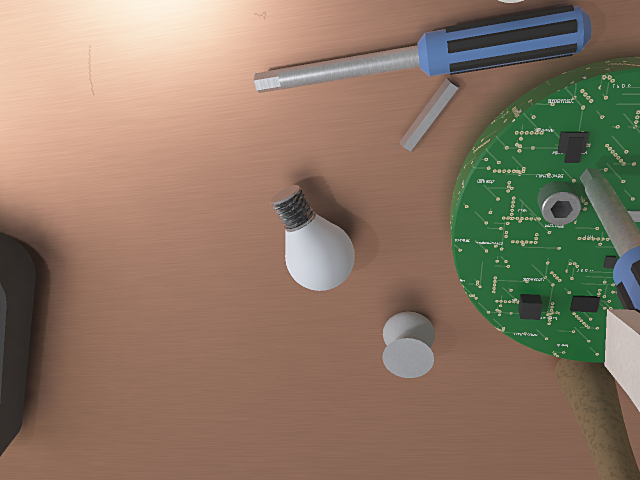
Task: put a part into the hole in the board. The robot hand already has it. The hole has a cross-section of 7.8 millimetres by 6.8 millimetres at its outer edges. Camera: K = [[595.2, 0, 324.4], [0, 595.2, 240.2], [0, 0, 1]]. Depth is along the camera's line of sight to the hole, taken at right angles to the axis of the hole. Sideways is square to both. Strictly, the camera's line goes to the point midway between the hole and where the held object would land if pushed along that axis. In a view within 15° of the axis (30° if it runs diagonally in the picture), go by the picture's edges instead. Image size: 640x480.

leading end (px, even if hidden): (591, 176)
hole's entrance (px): (561, 209)
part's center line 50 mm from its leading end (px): (630, 245)
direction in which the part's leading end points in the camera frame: [0.18, -0.45, 0.87]
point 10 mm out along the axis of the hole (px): (567, 222)
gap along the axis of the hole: 3.0 mm
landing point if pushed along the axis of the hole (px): (588, 173)
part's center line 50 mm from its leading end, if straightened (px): (637, 250)
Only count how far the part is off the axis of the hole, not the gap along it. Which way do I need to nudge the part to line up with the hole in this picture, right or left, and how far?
Left, 13.2 mm
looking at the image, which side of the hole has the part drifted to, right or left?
right
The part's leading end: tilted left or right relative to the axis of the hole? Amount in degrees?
right, 1°
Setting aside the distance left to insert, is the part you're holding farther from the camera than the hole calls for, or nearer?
Nearer
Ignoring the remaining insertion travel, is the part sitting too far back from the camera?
No.
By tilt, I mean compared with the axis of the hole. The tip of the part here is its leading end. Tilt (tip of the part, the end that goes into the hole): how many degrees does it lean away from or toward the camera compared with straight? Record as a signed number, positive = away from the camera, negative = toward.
3°
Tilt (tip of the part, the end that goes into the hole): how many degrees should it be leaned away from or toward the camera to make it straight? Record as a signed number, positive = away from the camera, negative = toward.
-3°
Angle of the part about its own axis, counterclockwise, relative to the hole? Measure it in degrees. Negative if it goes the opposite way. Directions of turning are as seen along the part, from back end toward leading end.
1
